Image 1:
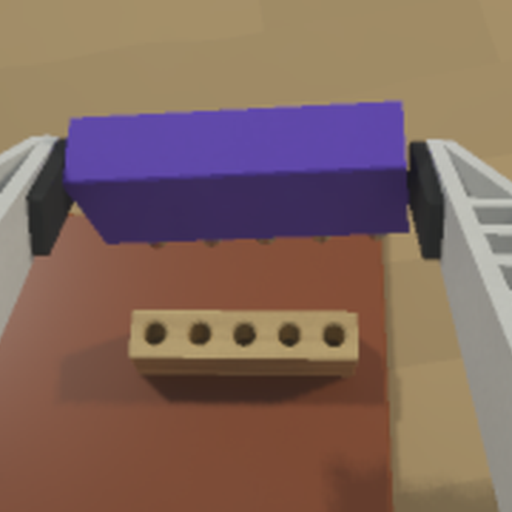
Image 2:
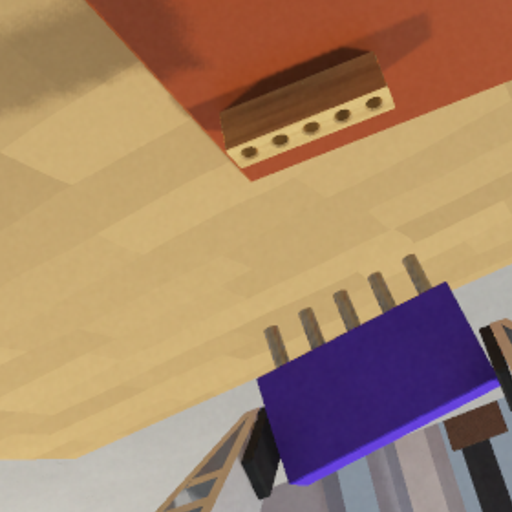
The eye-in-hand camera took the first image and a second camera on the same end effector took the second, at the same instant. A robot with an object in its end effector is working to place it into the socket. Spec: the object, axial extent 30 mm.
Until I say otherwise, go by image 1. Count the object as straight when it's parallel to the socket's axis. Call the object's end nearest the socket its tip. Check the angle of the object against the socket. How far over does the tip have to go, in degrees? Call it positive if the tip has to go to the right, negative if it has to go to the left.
-7°

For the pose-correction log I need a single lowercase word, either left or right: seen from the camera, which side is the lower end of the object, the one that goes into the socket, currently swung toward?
right

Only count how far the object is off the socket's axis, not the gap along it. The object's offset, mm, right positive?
4.6 mm

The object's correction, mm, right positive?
-4.6 mm

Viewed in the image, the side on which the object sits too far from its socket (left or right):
Right

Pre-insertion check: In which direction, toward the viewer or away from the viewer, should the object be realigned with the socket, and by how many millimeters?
Toward the viewer, 2.4 mm

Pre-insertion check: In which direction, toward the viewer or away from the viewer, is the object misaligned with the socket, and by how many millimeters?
Away from the viewer, 2.4 mm

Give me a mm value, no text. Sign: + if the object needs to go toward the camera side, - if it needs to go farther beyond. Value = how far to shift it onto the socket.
2.4
